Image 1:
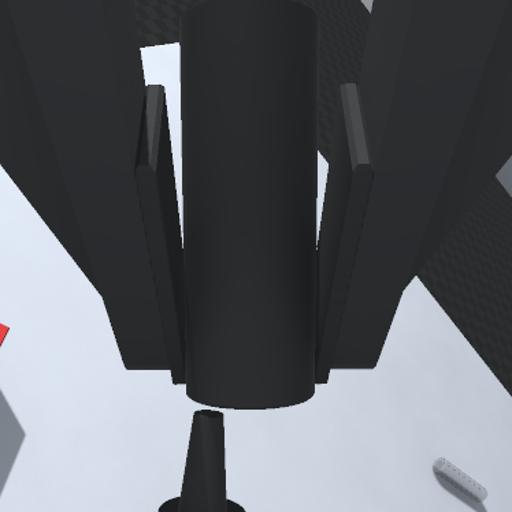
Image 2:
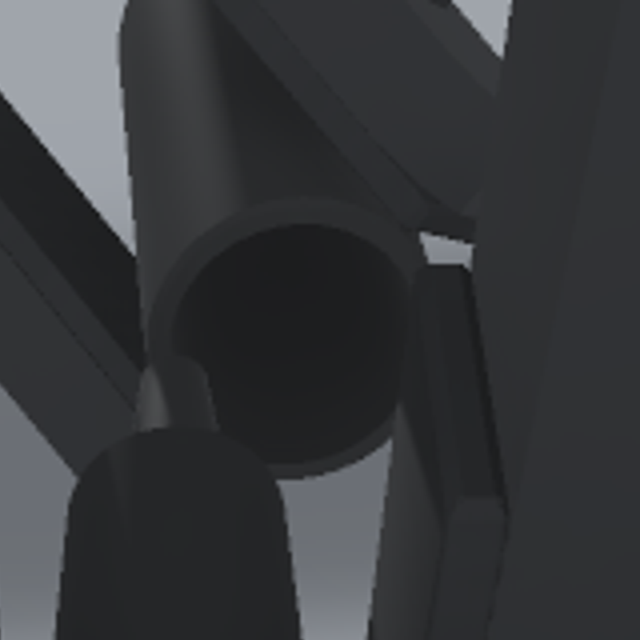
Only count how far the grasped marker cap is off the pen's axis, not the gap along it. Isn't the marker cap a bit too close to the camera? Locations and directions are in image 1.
No

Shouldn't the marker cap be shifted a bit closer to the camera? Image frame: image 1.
Yes

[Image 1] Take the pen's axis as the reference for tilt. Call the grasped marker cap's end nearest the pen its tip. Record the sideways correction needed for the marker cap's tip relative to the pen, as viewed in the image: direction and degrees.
Left, 4°

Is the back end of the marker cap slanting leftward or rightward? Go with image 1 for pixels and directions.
It slants leftward.

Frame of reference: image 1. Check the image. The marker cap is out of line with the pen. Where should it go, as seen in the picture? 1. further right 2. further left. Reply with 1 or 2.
2

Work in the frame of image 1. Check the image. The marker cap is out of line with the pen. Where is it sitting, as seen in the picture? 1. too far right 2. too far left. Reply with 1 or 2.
1

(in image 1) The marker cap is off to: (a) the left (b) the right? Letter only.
b
